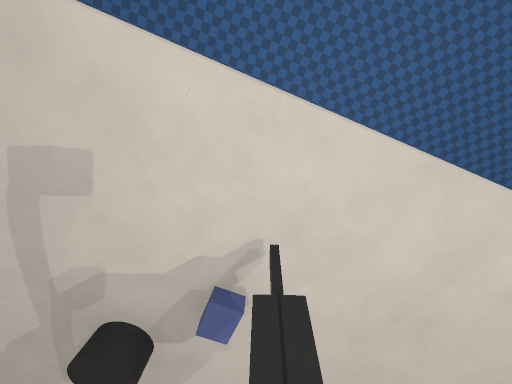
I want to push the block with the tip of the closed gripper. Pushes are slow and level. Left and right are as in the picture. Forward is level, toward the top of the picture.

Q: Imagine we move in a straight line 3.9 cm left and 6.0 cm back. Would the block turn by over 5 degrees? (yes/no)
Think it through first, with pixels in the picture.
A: The push goes from (273, 252) to (227, 308).
In the picture, it goes mostly down.
The center of mass is at (220, 315). Projected to the push's height, it's at (219, 319).
The push's line passes through the center of mass.
Pushing down, through the center of mass, slides it with almost no turn.
Answer: no

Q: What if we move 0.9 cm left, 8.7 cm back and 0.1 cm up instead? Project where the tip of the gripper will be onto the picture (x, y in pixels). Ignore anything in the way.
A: (260, 332)
